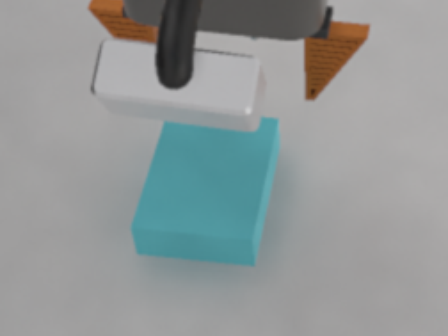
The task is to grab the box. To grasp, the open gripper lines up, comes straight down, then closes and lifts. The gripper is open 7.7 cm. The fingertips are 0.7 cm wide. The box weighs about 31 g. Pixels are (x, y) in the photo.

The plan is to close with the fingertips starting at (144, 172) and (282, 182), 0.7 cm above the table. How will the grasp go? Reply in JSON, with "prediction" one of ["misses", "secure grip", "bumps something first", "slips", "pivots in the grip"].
{"prediction": "secure grip"}
